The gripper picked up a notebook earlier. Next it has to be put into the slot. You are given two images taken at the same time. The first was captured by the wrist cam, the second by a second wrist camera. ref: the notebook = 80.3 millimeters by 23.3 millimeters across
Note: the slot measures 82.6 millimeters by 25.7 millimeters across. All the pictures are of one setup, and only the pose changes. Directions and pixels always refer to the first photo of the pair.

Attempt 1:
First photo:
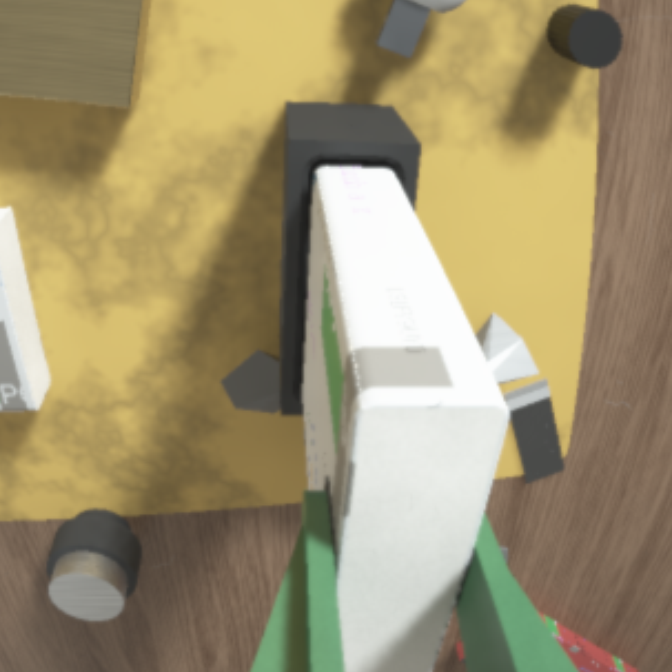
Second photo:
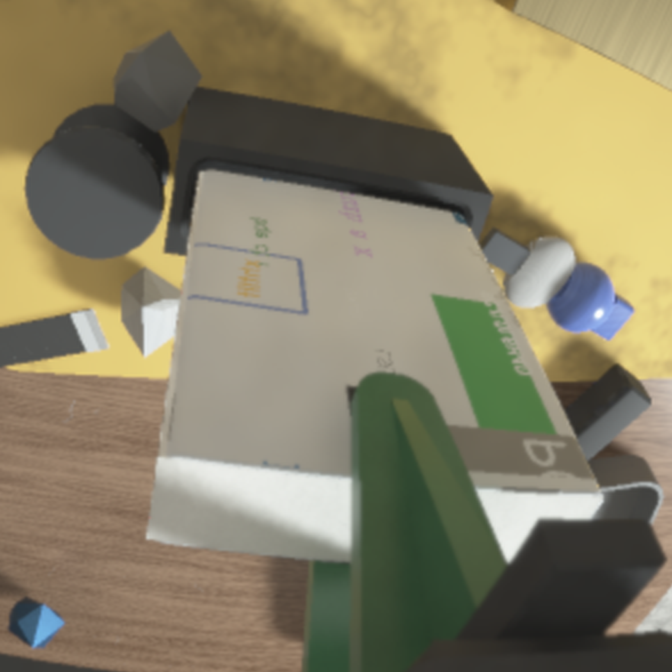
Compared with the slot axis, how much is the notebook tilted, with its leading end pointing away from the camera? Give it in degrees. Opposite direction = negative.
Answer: 0
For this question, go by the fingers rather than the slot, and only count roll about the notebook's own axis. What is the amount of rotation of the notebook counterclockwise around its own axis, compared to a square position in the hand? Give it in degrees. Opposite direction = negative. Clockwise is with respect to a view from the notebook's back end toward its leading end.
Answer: 0
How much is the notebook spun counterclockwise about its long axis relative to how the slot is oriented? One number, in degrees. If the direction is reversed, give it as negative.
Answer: 0
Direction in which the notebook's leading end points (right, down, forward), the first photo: [0.01, -0.50, 0.87]

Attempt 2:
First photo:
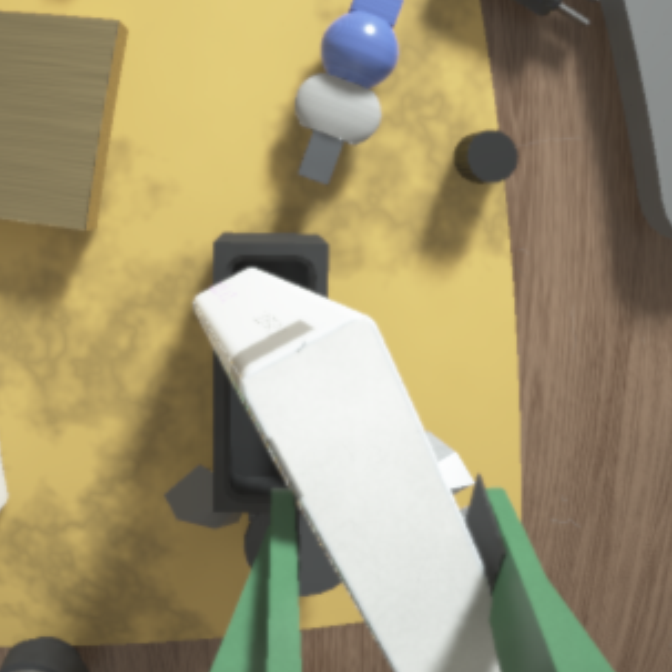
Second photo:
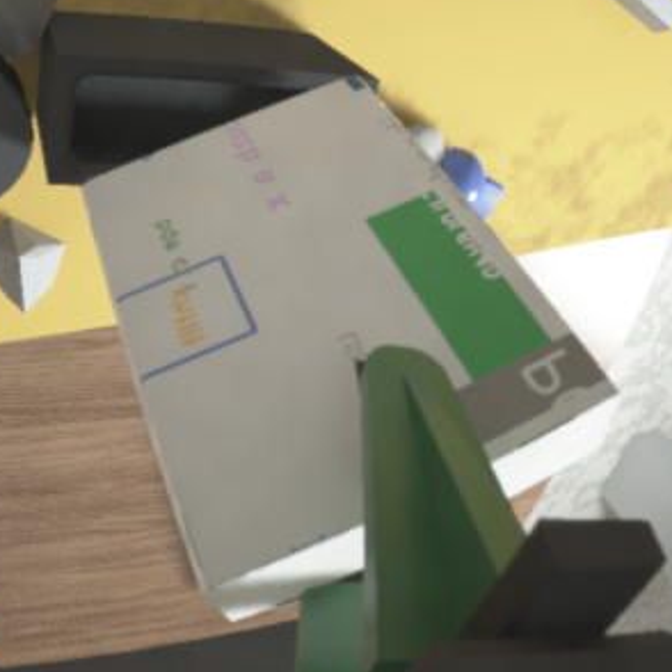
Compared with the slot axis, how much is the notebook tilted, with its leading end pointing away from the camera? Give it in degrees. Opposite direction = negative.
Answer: 2
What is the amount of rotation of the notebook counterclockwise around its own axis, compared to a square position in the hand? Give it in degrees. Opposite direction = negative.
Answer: 28
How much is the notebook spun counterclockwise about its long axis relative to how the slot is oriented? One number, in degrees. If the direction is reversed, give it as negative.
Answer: 28
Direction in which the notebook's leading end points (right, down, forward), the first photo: [-0.17, -0.14, 0.98]
